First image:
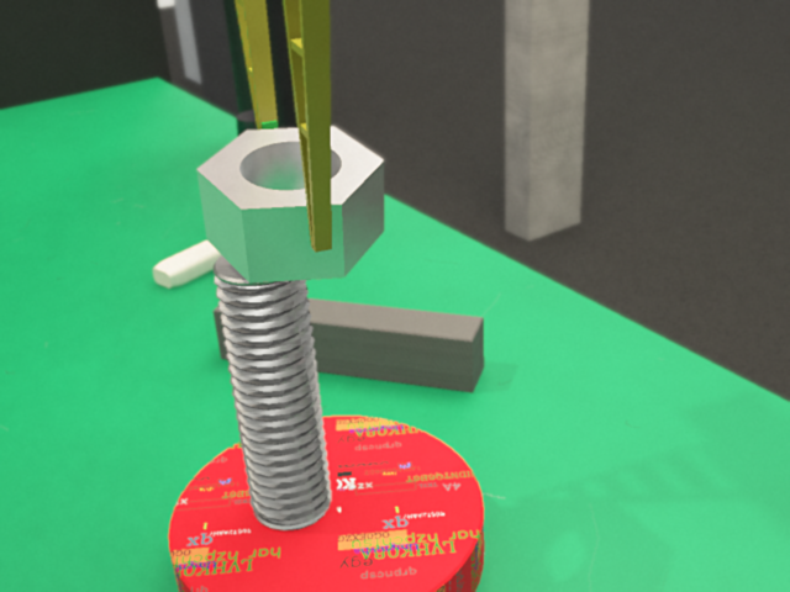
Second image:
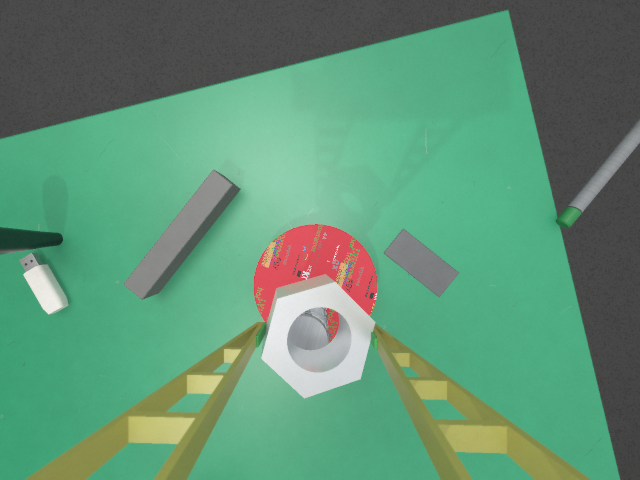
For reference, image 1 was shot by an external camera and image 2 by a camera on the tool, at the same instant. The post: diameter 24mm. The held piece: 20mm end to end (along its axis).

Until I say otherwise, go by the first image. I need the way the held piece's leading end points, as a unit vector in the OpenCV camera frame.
[0.00, 0.80, 0.60]
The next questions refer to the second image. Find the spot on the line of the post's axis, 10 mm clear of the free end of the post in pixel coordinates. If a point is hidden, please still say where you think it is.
(302, 348)
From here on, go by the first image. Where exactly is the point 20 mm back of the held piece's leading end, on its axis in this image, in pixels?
(291, 166)
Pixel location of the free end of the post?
(258, 260)
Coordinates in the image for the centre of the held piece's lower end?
(296, 236)
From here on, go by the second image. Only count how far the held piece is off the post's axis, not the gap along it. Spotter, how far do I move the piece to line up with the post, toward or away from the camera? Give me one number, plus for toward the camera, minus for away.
-10.1 mm
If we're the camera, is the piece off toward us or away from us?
toward us
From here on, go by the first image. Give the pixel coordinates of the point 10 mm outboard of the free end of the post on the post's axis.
(253, 224)
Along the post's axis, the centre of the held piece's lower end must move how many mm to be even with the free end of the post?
6.1 mm
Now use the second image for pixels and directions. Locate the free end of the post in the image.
(304, 339)
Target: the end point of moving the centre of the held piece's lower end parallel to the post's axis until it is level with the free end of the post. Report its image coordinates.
(312, 318)
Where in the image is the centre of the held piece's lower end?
(312, 322)
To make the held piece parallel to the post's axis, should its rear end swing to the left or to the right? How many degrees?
left, 9°
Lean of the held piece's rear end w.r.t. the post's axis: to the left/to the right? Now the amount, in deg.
right, 9°
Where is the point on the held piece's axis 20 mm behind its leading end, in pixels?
(319, 339)
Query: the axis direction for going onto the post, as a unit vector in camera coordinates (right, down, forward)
[0.02, -0.01, 1.00]
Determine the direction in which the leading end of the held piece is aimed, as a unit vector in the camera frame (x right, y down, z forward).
[-0.14, -0.01, 0.99]
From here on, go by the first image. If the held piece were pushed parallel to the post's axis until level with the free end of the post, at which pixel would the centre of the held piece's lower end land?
(299, 258)
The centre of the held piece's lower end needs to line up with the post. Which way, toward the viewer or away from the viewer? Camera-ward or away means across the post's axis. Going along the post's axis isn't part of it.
away
